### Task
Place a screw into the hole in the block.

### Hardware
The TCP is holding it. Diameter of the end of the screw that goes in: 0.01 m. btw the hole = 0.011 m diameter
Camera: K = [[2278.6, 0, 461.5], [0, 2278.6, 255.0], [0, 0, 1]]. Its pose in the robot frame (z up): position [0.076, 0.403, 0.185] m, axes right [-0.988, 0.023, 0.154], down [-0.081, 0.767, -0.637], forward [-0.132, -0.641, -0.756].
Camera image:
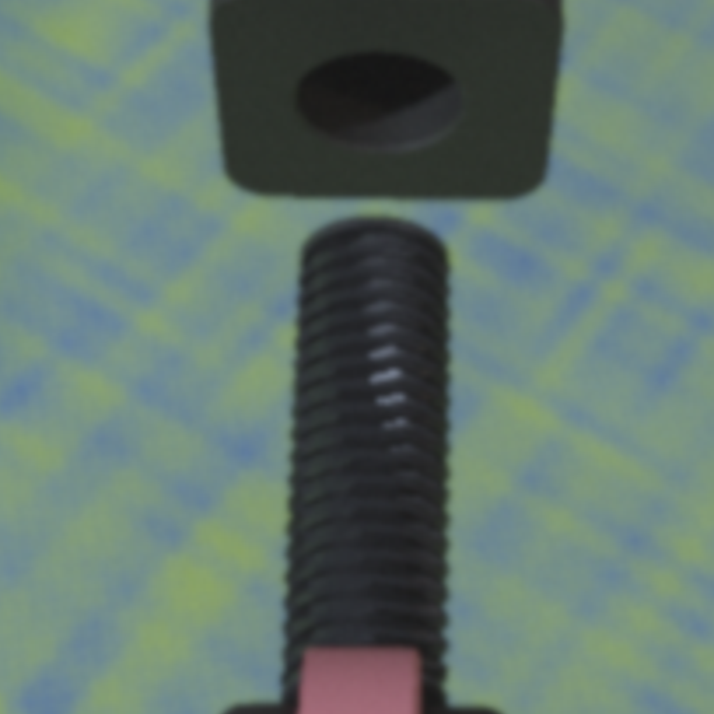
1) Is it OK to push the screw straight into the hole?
Yes. It's lined up and straight, so guide it straight in.
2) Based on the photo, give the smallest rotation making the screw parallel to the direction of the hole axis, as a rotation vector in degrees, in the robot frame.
[0, 0, 0]
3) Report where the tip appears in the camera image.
(374, 253)
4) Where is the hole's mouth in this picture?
(379, 103)
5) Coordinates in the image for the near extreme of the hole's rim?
(380, 54)
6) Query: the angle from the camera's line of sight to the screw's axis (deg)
58.3 degrees
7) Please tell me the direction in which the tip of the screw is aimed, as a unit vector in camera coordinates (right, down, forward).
[0.00, -0.85, 0.52]
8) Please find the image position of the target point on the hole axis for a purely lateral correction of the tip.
(376, 249)
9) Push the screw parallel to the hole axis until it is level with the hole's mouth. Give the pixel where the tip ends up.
(378, 107)
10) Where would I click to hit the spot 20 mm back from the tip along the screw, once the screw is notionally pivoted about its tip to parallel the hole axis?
(368, 539)
